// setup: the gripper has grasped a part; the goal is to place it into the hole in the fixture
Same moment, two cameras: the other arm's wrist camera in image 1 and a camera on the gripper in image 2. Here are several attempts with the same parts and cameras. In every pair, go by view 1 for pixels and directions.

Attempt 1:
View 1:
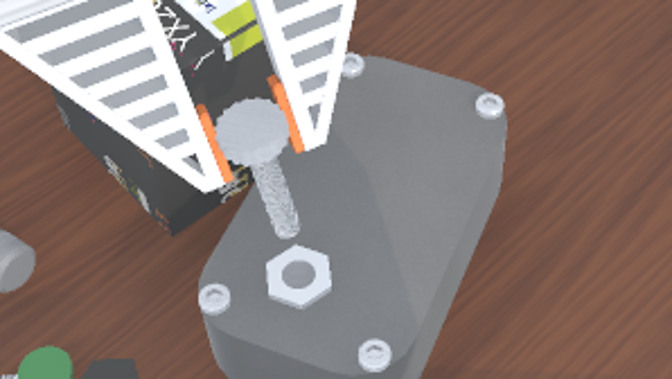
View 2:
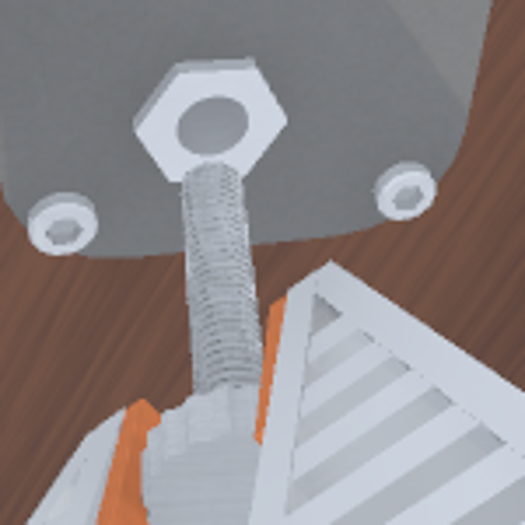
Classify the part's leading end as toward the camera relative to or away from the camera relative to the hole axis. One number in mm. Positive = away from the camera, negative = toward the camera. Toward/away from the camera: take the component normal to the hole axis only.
3.3
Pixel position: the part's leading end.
(287, 228)
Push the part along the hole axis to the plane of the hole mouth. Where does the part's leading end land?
(292, 260)
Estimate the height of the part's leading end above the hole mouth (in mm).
10.8 mm

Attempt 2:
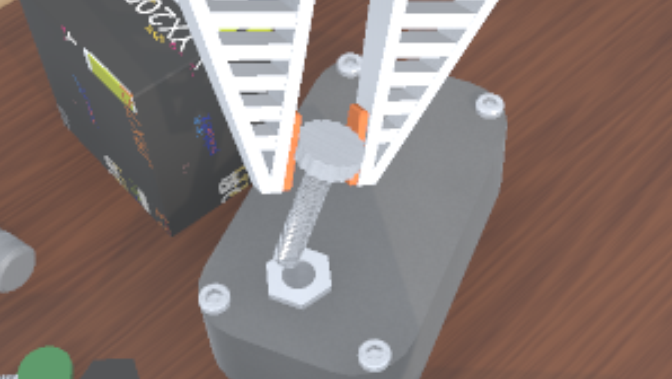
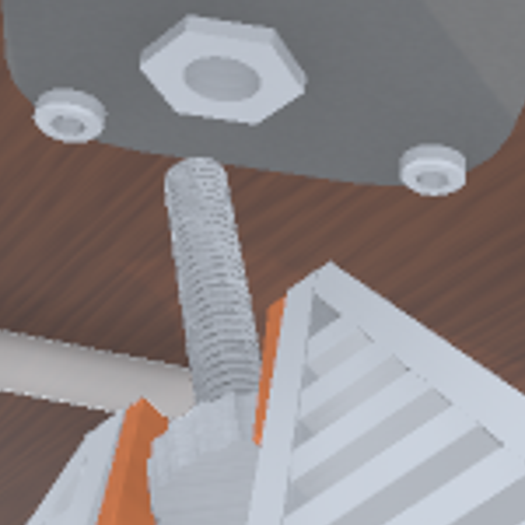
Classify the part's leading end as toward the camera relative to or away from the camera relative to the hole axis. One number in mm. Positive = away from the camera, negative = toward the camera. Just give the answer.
-1.6
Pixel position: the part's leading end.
(285, 259)
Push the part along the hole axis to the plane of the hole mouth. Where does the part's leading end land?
(289, 283)
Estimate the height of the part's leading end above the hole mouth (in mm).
8.1 mm

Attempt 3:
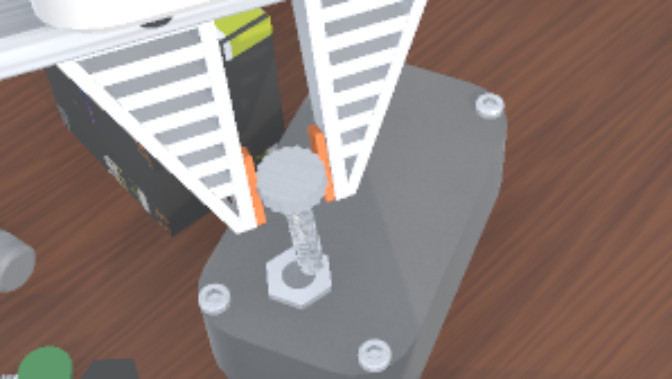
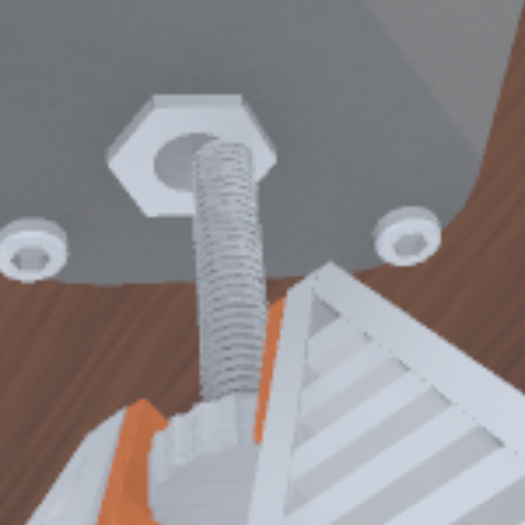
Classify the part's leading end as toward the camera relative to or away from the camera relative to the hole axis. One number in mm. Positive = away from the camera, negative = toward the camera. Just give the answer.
0.6
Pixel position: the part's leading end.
(311, 264)
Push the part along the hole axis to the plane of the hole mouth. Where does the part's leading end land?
(312, 269)
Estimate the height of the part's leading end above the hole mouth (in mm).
1.8 mm

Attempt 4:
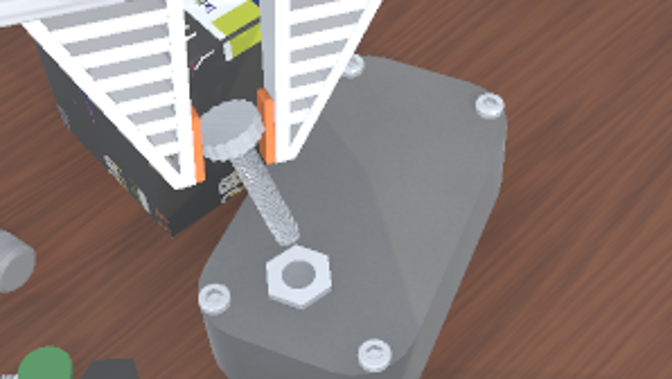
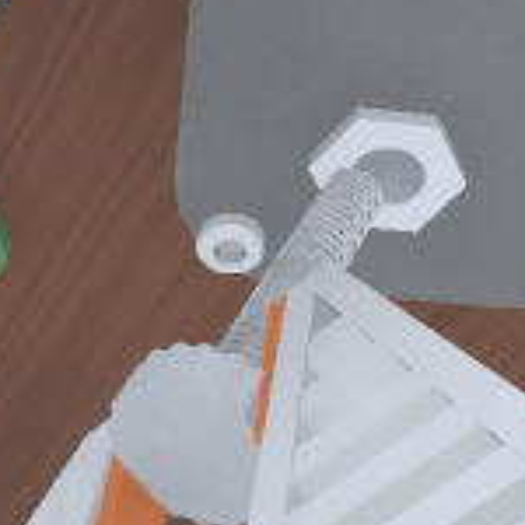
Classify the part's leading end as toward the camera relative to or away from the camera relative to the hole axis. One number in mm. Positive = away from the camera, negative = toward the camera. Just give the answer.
4.7
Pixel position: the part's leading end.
(288, 236)
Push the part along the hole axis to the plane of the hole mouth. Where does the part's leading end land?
(291, 254)
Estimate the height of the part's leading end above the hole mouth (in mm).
6.3 mm

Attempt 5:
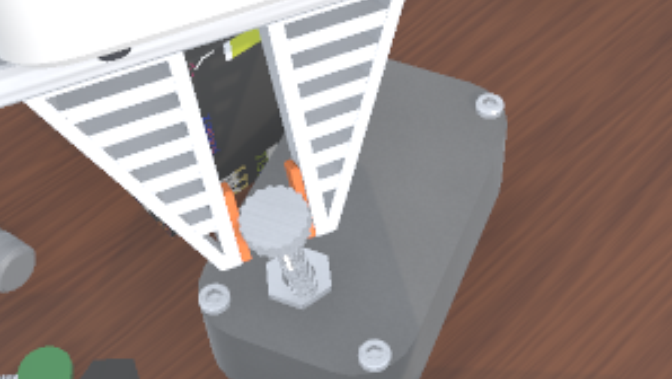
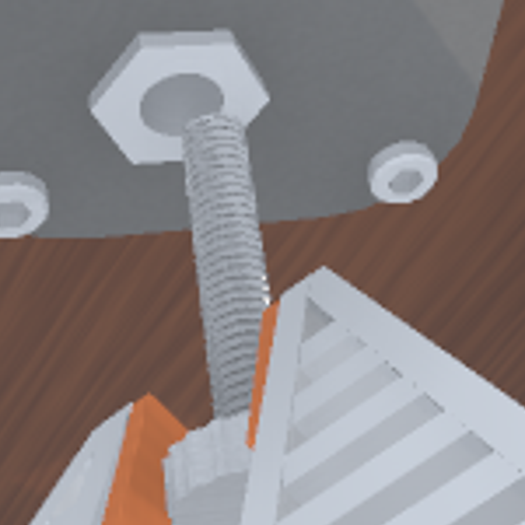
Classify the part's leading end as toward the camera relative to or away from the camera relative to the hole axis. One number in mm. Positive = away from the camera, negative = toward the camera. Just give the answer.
-3.3
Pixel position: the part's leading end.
(304, 287)
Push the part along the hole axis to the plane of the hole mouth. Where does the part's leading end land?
(305, 288)
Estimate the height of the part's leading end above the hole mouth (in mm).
0.6 mm

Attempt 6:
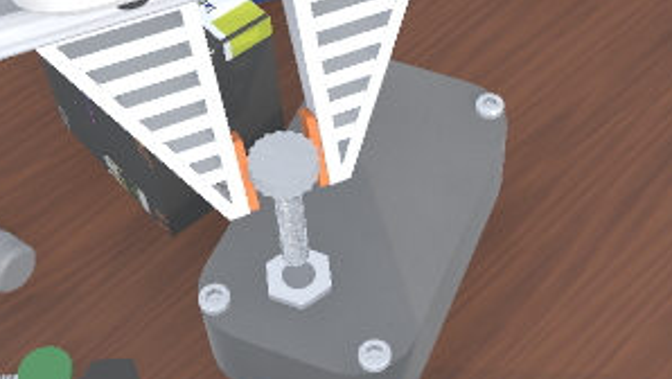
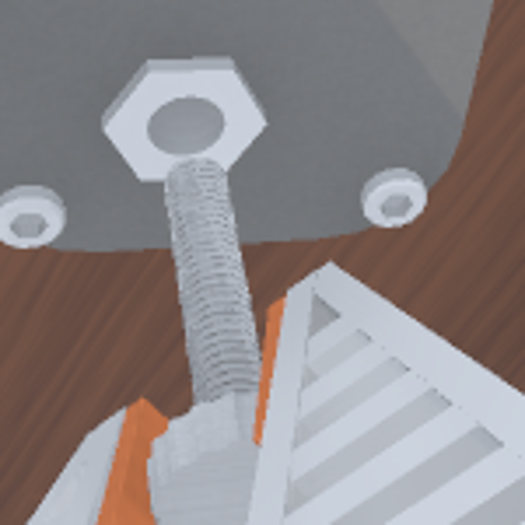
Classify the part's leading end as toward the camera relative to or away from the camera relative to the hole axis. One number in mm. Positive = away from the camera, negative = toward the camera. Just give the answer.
0.0
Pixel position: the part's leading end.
(296, 256)
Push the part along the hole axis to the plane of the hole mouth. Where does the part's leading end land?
(298, 274)
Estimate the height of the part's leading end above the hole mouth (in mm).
6.3 mm
